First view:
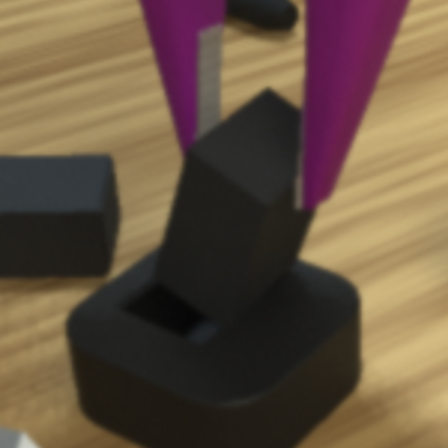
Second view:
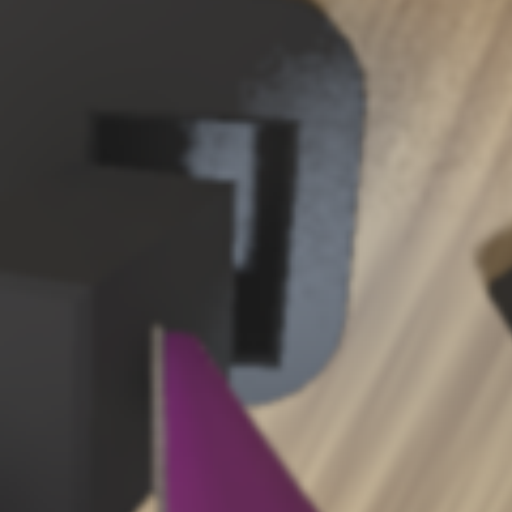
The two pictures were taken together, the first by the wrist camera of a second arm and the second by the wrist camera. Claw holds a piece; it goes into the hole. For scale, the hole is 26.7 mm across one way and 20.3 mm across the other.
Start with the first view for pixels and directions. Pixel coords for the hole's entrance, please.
(203, 289)
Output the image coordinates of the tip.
(225, 272)
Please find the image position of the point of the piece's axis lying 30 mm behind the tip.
(258, 173)
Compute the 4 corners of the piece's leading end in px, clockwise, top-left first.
(158, 279), (227, 221), (288, 265), (223, 327)
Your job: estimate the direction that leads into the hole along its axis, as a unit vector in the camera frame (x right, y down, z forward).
[-0.04, 0.80, 0.60]
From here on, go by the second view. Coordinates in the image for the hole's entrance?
(187, 244)
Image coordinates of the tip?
(153, 281)
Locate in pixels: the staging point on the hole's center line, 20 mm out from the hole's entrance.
(196, 316)
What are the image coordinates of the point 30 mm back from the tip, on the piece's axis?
(28, 380)
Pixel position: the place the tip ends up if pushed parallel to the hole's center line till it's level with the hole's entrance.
(153, 269)
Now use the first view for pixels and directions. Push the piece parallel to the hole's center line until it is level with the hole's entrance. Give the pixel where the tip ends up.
(226, 287)
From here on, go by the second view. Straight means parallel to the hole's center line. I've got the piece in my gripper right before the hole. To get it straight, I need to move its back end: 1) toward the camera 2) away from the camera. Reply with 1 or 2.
2
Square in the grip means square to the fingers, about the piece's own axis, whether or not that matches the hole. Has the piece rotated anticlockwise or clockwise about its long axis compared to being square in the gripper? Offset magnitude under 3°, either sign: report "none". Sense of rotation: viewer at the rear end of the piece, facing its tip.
none
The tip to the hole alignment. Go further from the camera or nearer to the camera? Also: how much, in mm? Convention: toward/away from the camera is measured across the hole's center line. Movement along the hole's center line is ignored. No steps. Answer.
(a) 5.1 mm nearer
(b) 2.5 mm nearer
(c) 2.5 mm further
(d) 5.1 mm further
b
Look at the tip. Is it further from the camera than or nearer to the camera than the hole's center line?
further
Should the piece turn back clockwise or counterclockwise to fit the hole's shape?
clockwise
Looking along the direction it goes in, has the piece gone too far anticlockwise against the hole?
Yes
